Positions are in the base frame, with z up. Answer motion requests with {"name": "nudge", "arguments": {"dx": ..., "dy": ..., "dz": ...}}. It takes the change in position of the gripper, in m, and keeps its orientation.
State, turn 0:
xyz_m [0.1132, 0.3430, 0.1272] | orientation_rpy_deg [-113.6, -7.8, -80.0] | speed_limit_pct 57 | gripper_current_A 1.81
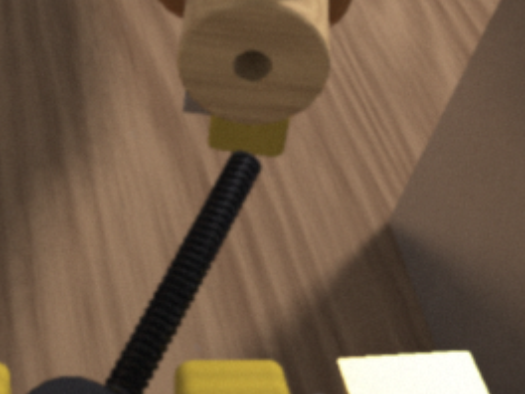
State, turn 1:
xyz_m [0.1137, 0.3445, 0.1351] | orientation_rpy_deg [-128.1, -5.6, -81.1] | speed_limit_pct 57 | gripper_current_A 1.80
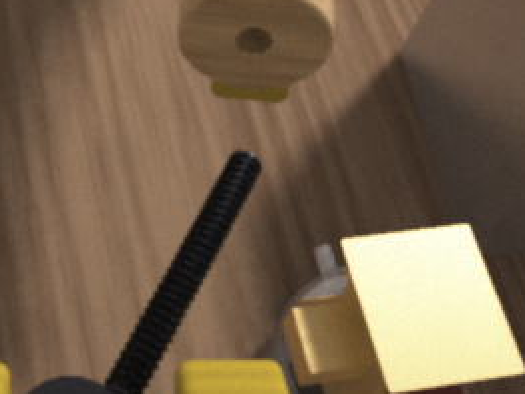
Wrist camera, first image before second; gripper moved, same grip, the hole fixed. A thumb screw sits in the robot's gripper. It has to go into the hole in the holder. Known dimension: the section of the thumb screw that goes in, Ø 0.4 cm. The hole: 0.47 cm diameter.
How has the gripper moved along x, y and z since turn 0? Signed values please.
[0.0005, 0.0015, 0.0079]
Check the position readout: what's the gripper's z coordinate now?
0.1351
